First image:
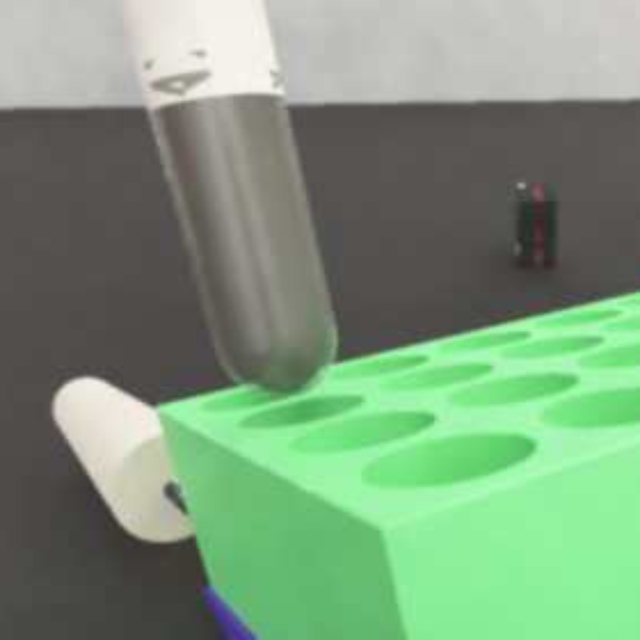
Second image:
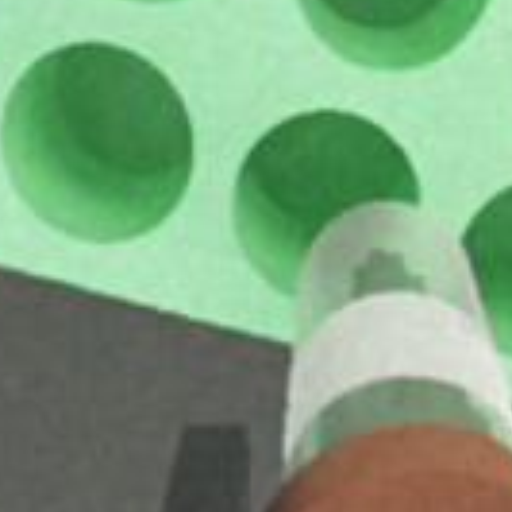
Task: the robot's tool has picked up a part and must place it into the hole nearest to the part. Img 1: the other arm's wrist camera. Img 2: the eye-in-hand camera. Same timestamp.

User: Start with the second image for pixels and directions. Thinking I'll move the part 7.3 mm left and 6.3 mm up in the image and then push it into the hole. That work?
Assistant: Yes. It's already straight, so go ahead.
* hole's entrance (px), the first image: (302, 411)
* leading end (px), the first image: (290, 394)
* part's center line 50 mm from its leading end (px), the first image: (213, 89)
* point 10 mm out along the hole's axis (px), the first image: (290, 360)
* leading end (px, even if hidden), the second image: (382, 269)
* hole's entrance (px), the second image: (326, 209)
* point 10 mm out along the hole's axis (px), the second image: (325, 228)
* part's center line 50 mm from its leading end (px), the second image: (397, 406)
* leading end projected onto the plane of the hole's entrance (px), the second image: (381, 258)
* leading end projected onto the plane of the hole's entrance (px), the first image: (297, 421)
